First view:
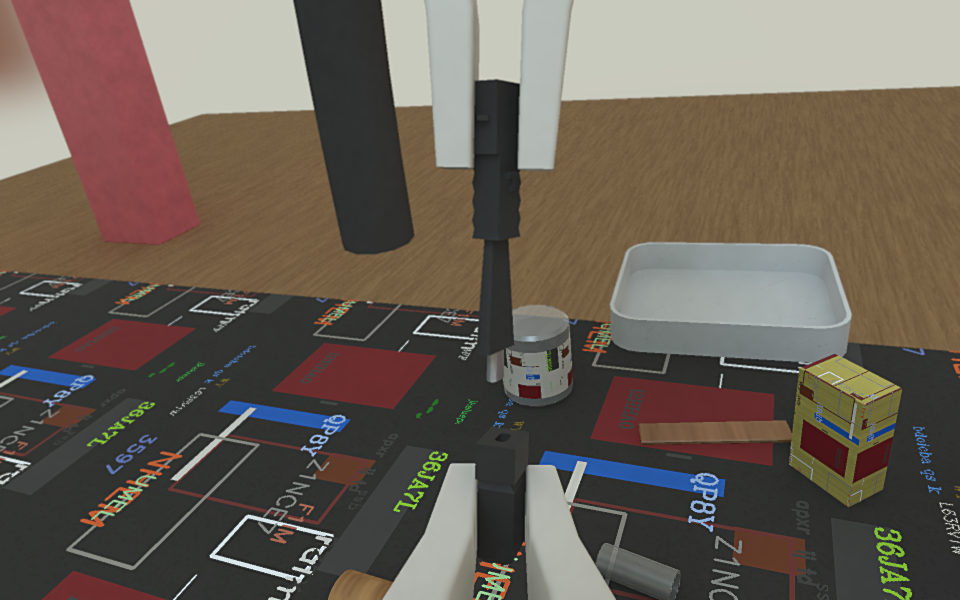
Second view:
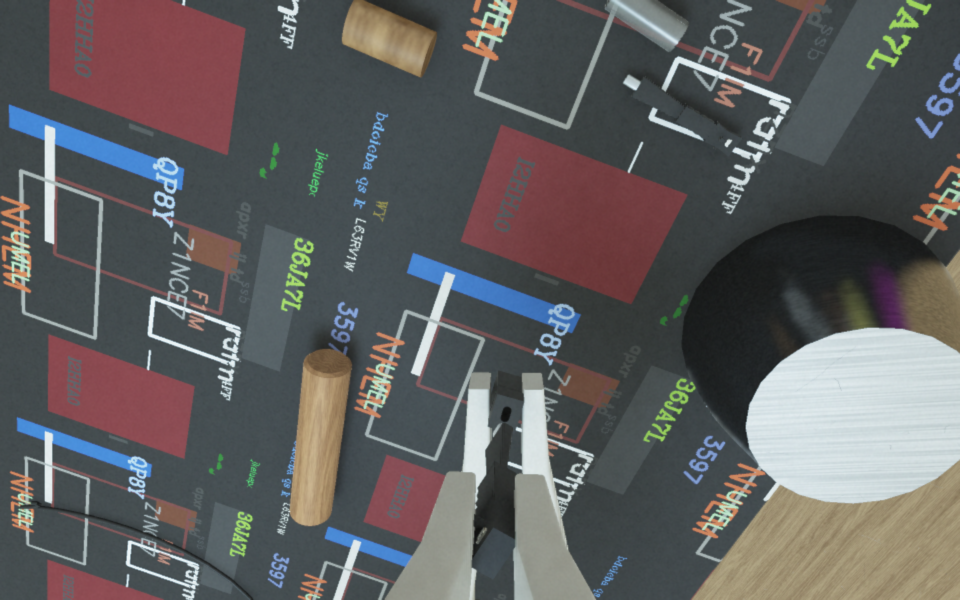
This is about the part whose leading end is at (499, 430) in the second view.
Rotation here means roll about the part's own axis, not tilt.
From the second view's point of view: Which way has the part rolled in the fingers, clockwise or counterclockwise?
Clockwise

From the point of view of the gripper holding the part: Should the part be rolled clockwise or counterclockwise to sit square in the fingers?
Counterclockwise

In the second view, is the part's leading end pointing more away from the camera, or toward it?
Away

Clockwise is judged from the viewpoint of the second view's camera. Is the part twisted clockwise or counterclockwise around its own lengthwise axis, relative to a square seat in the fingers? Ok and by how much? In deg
Clockwise, 29 degrees

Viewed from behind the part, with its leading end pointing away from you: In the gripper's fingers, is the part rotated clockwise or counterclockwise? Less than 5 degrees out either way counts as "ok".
Clockwise
